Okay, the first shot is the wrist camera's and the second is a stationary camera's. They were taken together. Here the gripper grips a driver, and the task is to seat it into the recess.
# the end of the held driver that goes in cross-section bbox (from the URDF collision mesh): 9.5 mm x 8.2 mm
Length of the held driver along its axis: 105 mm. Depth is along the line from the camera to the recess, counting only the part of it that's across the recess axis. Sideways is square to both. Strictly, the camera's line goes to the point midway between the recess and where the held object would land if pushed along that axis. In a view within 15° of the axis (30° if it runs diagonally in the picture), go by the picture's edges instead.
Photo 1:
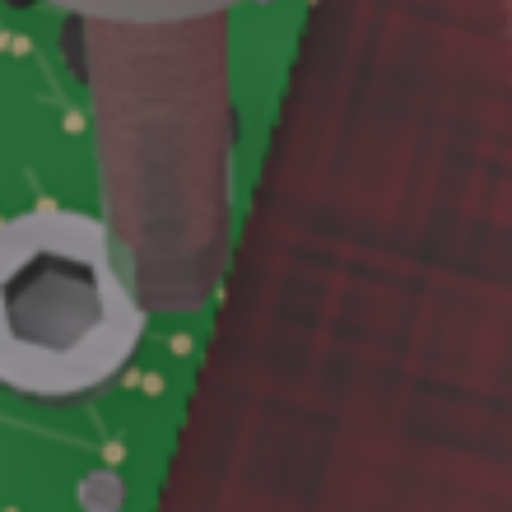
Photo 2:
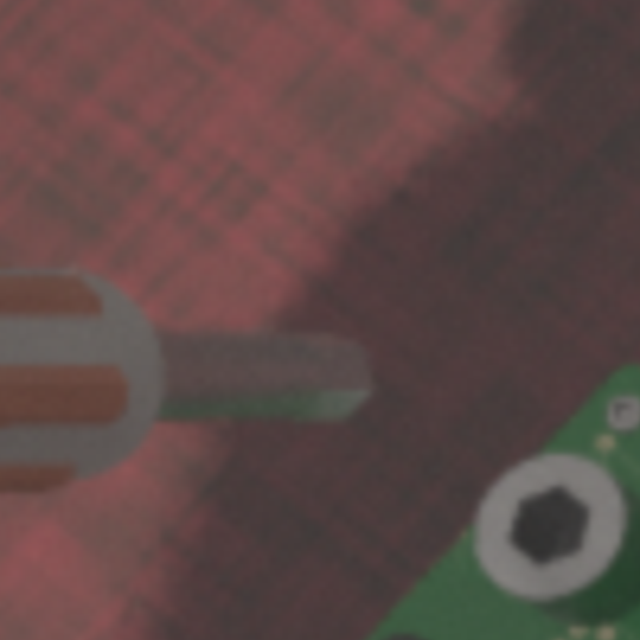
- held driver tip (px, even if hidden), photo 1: (168, 268)
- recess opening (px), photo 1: (52, 301)
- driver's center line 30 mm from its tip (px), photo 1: (157, 40)
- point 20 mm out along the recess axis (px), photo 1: (41, 262)
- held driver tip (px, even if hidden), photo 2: (338, 375)
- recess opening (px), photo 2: (549, 525)
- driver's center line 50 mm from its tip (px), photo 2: (40, 375)
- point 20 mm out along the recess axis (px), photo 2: (470, 473)
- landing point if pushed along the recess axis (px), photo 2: (481, 471)
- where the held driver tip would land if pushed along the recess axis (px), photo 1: (166, 334)
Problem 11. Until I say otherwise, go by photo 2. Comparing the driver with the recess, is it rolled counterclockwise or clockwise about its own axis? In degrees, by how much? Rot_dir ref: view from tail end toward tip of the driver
counterclockwise, 17°
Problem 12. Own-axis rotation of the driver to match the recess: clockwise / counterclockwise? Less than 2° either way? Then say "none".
clockwise
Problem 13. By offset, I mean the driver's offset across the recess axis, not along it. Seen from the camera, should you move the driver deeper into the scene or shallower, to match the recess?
Shallower
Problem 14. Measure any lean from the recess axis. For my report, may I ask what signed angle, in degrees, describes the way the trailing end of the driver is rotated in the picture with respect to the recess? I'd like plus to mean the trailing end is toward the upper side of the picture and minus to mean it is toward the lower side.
-19°
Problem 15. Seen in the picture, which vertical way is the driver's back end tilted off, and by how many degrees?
Down, 19°
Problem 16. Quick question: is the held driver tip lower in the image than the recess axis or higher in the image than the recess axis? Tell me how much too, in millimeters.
higher, 0.9 mm
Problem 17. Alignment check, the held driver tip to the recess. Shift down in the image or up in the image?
down
